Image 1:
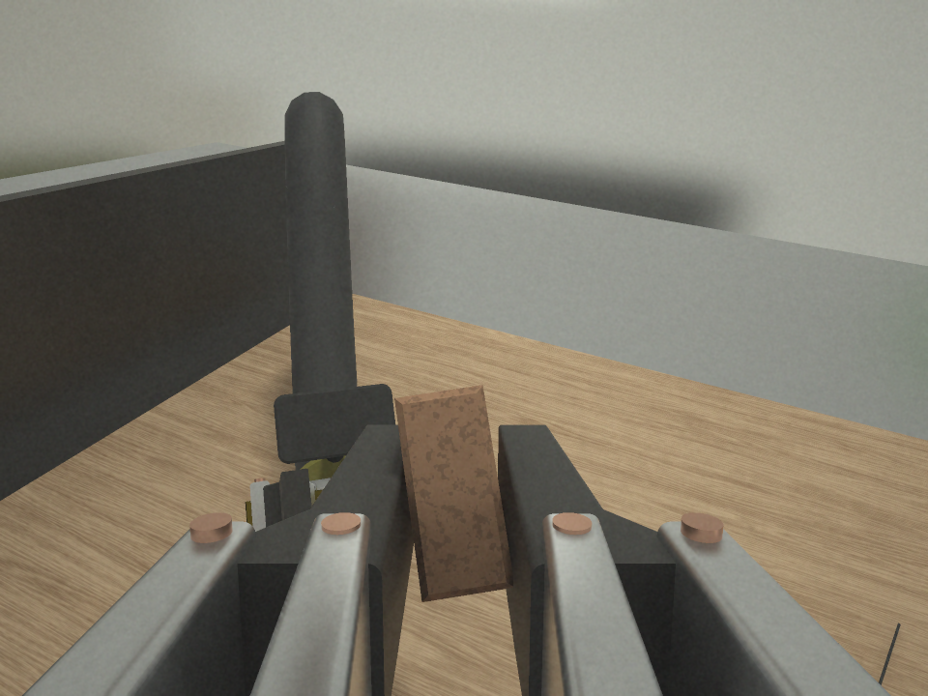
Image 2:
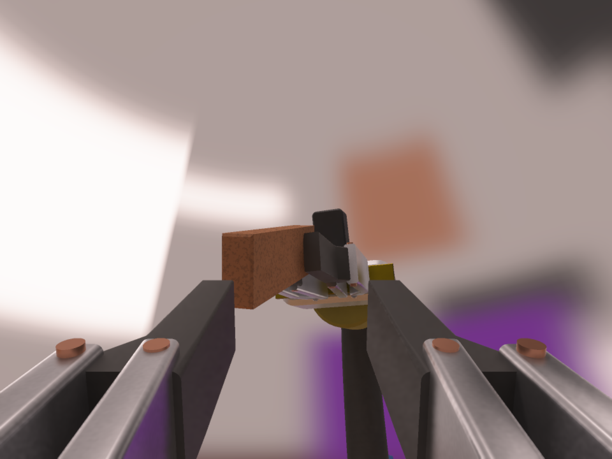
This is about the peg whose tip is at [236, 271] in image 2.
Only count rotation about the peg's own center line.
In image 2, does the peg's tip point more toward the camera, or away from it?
Toward
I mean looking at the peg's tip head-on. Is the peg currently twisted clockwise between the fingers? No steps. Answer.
Yes
